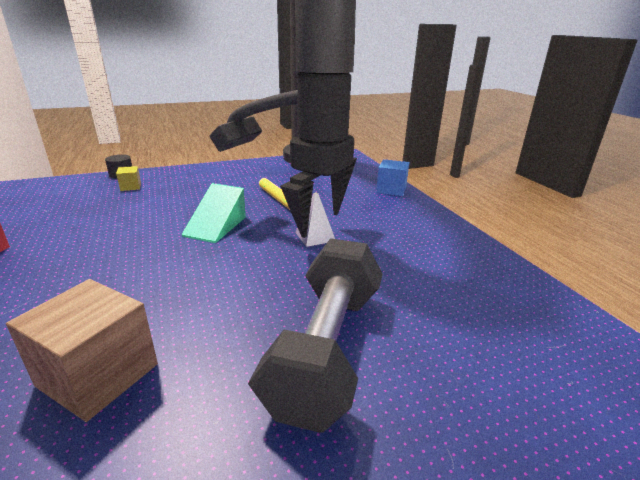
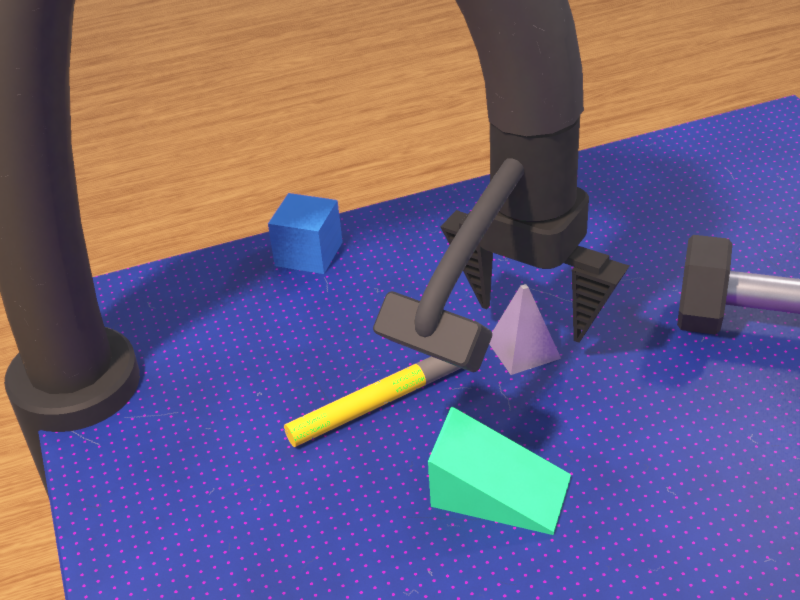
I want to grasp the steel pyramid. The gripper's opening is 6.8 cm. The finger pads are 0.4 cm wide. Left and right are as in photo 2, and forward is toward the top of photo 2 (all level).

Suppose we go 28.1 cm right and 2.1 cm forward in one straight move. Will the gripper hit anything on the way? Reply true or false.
true
